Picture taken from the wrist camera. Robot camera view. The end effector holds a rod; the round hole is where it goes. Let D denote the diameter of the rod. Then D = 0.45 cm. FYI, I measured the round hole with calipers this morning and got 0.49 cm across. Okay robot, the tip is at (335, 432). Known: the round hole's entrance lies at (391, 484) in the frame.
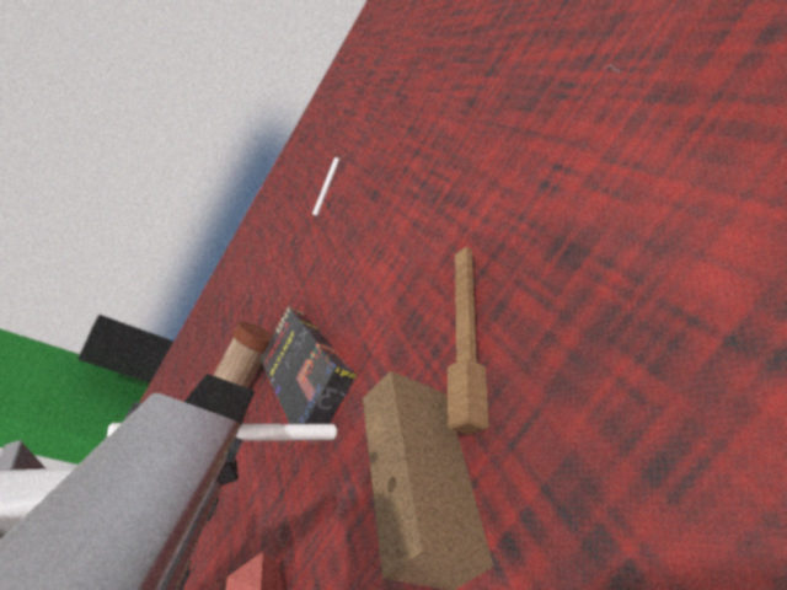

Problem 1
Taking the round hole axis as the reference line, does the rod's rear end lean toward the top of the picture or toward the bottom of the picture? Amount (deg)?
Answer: 16° down
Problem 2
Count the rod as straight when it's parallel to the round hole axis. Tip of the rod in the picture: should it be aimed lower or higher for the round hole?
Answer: lower
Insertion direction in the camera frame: [0.78, 0.40, 0.47]
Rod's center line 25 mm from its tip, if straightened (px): (260, 407)
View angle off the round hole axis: 54°
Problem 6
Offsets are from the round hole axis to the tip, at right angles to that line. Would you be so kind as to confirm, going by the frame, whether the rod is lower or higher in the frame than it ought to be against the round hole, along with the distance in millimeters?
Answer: Higher, 10.0 mm
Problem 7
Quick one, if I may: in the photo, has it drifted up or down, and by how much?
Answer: Up, 10.0 mm
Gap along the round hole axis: 26.0 mm
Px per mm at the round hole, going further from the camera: 1.8
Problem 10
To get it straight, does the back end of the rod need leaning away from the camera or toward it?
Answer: Toward the camera
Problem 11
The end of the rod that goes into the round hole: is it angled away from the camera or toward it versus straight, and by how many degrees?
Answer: Toward the camera, 7°
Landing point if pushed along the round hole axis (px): (401, 453)
